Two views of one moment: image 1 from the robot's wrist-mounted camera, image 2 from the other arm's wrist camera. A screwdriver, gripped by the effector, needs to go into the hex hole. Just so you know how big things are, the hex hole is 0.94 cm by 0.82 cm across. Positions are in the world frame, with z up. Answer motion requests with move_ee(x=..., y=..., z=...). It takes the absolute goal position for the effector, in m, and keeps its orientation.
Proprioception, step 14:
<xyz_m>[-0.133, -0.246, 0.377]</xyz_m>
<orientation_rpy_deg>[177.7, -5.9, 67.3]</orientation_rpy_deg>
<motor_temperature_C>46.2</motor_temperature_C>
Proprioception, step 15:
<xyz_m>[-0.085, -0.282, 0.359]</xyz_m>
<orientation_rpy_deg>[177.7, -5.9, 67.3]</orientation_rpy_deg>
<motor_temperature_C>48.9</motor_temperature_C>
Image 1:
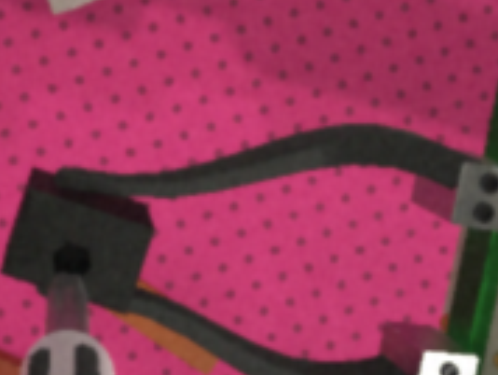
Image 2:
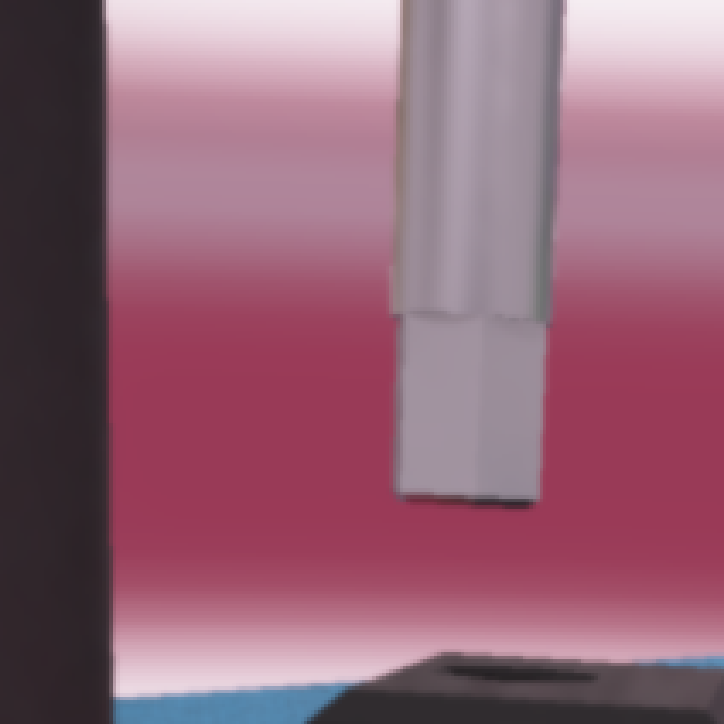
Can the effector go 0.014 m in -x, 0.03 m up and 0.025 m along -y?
move_ee(x=-0.099, y=-0.307, z=0.389)

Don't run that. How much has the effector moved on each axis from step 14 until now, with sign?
[0.048, -0.036, -0.018]
